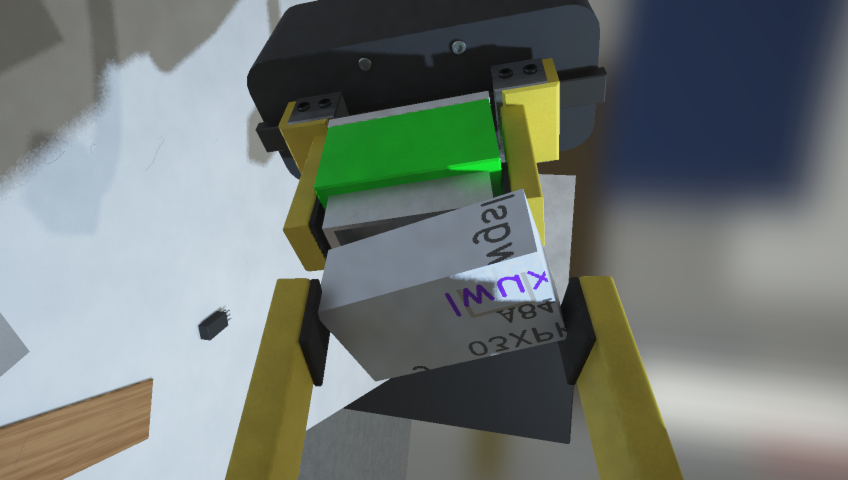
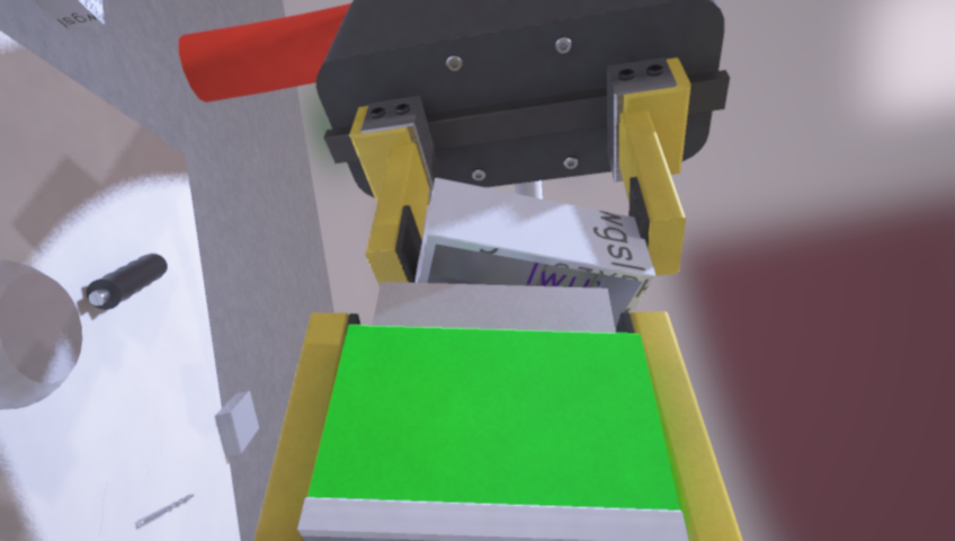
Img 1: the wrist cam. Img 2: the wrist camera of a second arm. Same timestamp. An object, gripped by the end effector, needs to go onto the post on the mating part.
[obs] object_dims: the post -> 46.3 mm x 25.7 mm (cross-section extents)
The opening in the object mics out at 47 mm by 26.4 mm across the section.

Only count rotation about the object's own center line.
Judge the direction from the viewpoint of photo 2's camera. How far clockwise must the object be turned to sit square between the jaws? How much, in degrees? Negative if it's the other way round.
-23

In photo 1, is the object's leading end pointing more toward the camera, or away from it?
Away

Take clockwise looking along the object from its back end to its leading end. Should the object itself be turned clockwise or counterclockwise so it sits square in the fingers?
Clockwise

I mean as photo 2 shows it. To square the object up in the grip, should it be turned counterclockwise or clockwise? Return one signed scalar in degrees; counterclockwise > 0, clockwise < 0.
23

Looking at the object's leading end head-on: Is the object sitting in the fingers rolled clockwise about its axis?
Yes
